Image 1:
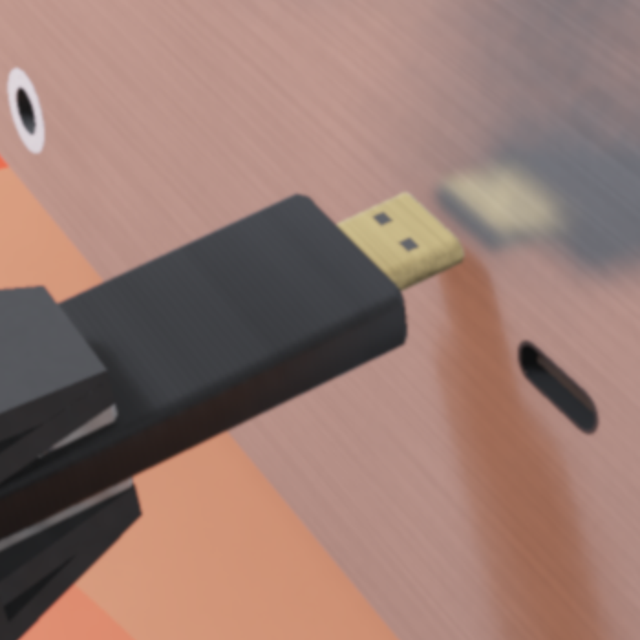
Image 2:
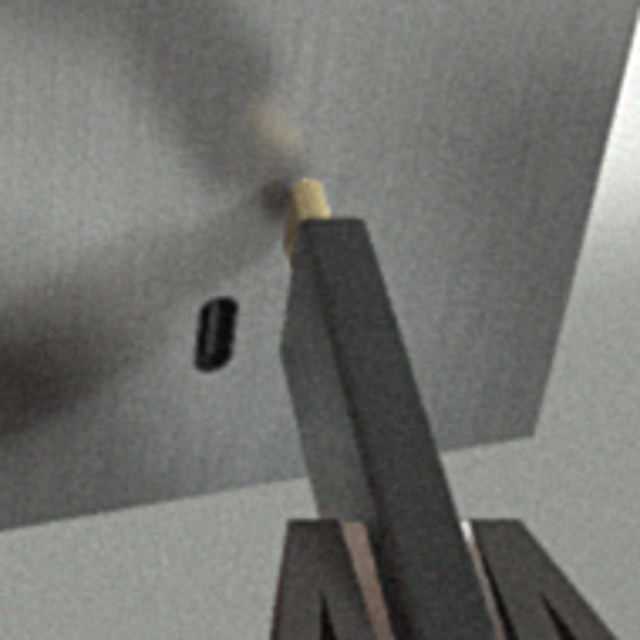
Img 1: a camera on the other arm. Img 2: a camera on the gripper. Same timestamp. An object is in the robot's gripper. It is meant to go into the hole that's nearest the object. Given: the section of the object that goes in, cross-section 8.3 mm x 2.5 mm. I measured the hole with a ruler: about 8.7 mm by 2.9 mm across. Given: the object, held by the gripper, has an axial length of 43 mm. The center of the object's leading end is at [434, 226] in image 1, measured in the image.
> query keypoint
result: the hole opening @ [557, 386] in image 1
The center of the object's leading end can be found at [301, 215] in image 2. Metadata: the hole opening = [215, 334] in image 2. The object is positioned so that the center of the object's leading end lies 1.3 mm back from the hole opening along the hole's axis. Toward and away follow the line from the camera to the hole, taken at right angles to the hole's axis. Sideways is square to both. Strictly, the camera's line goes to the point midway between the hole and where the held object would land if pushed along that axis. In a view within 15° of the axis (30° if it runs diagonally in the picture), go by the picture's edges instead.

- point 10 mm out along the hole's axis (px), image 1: [439, 428]
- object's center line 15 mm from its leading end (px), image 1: [261, 308]
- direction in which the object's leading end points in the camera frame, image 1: [0.89, -0.40, 0.22]
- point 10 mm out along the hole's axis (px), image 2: [258, 437]
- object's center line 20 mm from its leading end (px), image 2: [361, 432]
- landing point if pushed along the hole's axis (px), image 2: [295, 202]
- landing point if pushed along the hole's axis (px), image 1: [449, 221]

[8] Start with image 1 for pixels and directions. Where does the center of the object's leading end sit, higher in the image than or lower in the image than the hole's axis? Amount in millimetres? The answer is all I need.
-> higher, 14 mm

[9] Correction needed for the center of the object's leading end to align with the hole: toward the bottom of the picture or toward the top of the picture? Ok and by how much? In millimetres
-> down, 14 mm

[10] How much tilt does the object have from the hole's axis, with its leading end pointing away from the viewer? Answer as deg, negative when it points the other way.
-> -7.8

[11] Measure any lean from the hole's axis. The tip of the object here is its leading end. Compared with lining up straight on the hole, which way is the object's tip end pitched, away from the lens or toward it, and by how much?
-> Toward the lens, 7.8°

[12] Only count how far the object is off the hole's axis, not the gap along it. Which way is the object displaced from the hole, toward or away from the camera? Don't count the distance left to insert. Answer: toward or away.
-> away

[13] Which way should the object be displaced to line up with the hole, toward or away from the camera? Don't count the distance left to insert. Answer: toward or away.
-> toward

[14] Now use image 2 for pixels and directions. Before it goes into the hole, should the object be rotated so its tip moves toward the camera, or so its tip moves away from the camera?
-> It should be rotated so its tip moves toward the camera.

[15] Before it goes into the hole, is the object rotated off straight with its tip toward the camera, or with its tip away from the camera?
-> It's rotated with its tip away from the camera.
